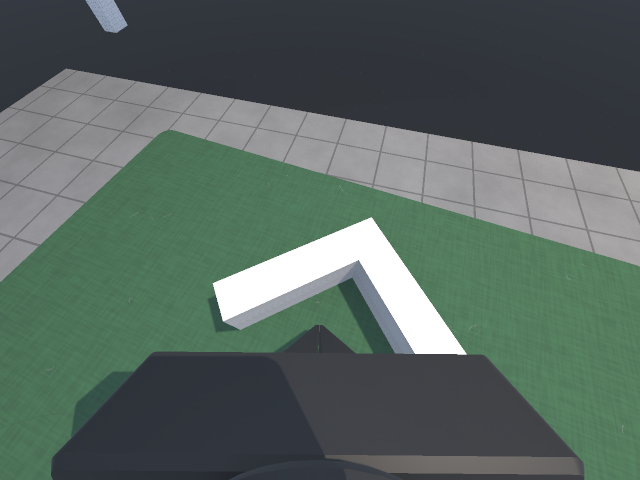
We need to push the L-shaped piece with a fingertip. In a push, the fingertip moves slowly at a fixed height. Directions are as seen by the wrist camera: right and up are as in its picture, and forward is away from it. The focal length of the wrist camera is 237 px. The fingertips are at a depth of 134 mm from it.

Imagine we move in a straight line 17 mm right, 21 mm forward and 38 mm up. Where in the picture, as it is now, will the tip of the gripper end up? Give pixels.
(345, 257)

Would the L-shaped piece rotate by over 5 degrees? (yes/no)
yes
